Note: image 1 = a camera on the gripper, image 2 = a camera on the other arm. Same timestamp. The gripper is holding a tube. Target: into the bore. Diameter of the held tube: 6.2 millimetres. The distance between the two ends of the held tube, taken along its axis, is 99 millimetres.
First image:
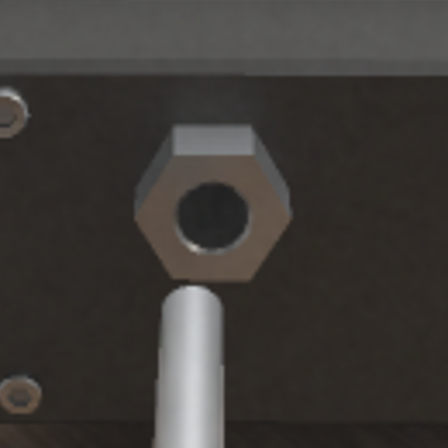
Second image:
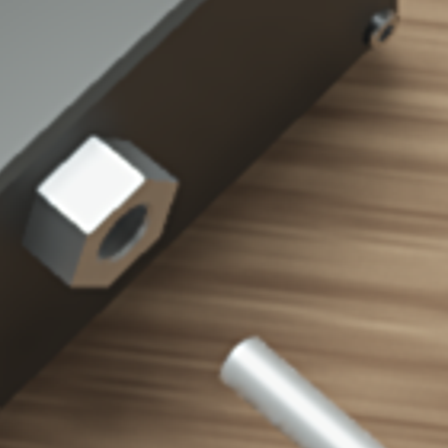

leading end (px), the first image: (192, 313)
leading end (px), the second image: (239, 359)
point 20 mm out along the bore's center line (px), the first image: (214, 305)
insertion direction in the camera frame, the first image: [0.01, -0.59, 0.81]
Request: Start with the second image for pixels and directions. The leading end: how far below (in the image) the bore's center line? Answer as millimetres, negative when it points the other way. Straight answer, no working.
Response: +2.4
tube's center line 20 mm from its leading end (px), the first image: (189, 418)
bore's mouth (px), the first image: (212, 218)
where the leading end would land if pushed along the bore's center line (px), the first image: (192, 228)
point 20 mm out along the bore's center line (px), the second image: (254, 343)
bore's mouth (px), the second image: (125, 234)
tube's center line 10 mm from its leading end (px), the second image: (305, 416)
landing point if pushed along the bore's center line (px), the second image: (112, 251)
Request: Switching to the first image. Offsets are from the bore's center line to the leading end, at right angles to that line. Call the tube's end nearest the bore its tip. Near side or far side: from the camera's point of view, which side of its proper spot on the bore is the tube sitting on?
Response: Far side
